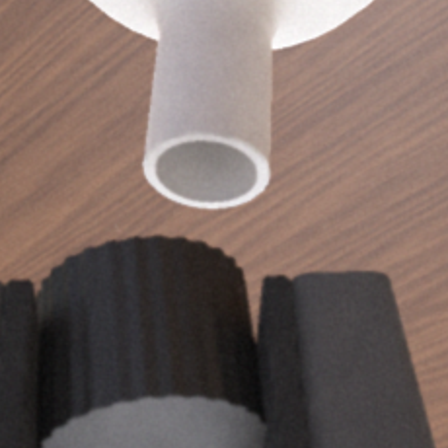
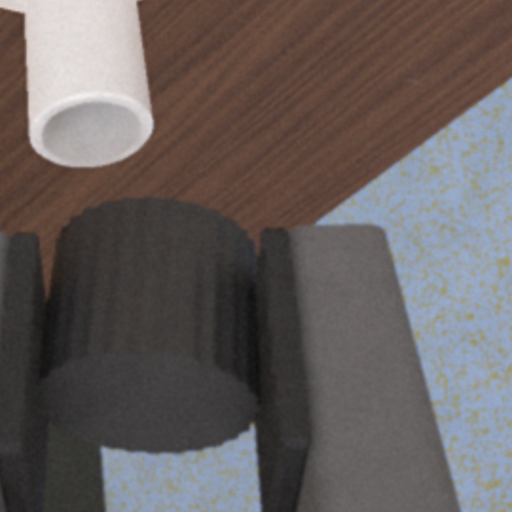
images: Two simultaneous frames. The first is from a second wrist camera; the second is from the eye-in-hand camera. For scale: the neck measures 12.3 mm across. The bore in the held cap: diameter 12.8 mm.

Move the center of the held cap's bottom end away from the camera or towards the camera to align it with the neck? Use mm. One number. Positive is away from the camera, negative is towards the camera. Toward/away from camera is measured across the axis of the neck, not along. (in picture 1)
0.3
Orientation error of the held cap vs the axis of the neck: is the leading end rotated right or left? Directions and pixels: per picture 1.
left
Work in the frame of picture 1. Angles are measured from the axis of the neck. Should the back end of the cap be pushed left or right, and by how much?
Left, 10.2°
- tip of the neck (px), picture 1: (206, 172)
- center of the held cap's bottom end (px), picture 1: (141, 293)
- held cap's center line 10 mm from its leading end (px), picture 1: (151, 409)
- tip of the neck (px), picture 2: (91, 132)
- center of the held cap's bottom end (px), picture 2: (156, 254)
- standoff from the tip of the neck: 13.2 mm
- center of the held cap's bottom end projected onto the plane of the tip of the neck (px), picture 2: (140, 130)
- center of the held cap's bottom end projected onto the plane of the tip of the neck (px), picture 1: (155, 165)
